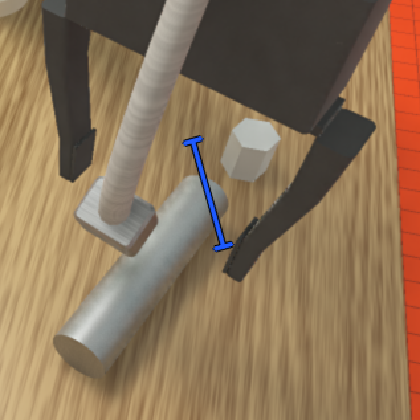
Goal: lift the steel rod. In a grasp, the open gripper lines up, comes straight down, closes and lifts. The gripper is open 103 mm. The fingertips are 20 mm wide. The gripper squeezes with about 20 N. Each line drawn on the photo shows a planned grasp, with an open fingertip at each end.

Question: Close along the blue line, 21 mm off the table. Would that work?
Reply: No.
